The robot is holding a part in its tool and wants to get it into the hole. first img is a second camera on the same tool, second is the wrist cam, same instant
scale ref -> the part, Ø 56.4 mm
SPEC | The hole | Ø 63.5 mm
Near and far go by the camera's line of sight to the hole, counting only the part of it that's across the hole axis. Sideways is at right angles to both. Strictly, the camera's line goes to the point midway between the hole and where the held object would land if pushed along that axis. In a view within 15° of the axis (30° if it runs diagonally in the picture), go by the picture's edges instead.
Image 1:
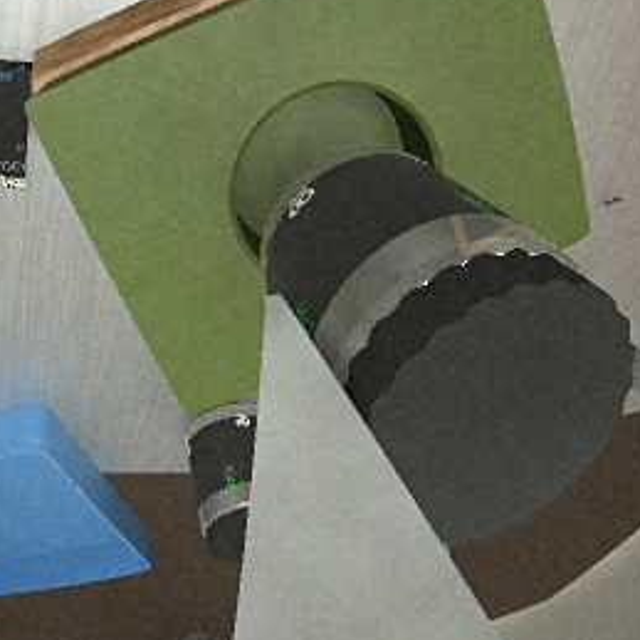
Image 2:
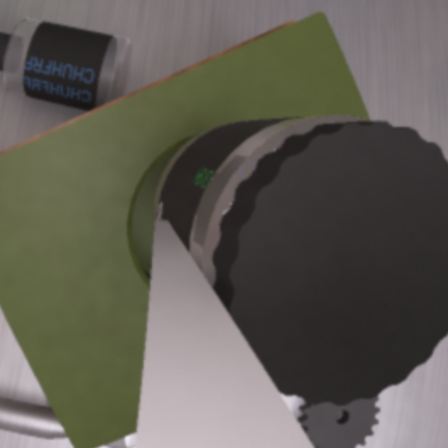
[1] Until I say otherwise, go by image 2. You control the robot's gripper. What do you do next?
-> Tilt the part's back end 2° up in the image, pivoting on its leading end. Shift the part 7 mm down in the image and 3 mm away from the camera. Then push it straight in.
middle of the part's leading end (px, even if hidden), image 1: [361, 248]
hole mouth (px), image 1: [340, 193]
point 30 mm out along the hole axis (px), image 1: [372, 231]
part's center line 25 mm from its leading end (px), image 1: [394, 287]
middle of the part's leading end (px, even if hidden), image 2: [239, 210]
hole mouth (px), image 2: [219, 225]
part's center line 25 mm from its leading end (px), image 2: [266, 223]
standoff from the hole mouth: 23 mm
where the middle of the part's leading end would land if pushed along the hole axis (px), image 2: [219, 203]
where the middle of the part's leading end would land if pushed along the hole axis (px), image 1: [339, 218]
